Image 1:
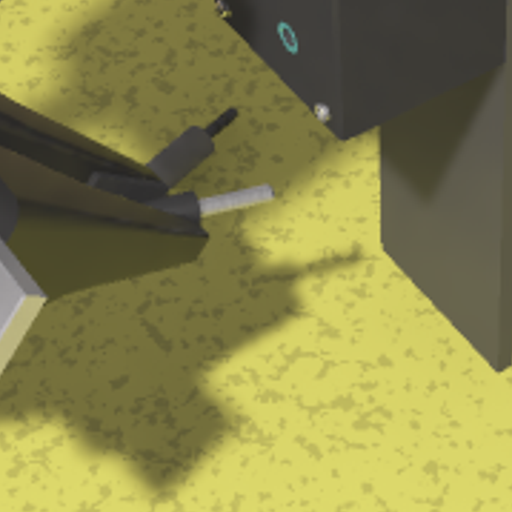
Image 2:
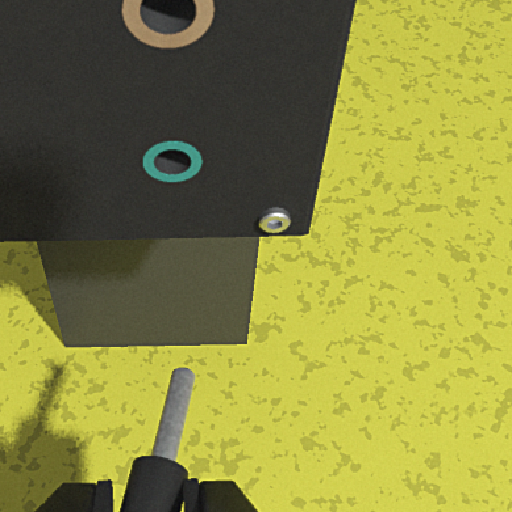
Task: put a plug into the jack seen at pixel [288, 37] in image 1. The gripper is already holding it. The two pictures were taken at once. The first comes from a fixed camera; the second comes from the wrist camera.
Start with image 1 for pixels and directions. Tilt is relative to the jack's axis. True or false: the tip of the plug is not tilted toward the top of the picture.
True
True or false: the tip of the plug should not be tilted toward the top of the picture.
False
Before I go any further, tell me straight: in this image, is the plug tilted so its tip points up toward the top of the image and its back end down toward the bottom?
No
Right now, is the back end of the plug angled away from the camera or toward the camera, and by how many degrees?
Away from the camera, 5 degrees
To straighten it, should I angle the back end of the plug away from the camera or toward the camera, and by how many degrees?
Toward the camera, 5 degrees
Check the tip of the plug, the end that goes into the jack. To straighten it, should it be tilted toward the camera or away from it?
Away from it
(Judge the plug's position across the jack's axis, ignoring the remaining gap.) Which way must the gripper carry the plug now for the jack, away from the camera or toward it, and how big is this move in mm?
Toward the camera, 31.6 mm.
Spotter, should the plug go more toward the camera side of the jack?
Yes
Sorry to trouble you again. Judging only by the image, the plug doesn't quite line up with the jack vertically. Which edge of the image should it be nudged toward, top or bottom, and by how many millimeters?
Top, 29.1 mm
